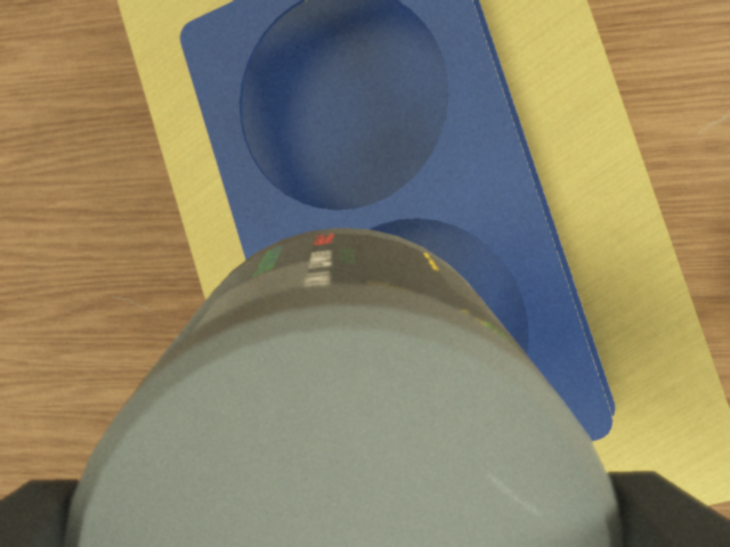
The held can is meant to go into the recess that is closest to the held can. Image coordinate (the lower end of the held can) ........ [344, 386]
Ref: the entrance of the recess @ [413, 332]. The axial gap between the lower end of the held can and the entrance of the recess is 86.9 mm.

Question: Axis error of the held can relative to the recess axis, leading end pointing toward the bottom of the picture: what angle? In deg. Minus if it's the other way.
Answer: -9
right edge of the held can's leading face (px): [494, 377]
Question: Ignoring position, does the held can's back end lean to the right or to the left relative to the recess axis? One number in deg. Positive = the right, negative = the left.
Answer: 19
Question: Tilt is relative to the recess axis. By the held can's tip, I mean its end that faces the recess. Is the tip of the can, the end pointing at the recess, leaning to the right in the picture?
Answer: No
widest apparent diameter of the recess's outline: 228 px
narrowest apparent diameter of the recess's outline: 218 px
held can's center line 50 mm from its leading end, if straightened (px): [224, 435]
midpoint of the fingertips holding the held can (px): [345, 538]
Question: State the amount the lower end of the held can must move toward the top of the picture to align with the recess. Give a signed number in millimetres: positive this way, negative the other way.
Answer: 3.6
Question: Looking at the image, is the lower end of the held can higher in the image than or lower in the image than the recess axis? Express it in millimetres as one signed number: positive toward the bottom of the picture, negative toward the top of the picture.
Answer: 3.6
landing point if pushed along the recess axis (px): [443, 345]
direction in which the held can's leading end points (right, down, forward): [-0.03, -0.16, 0.99]
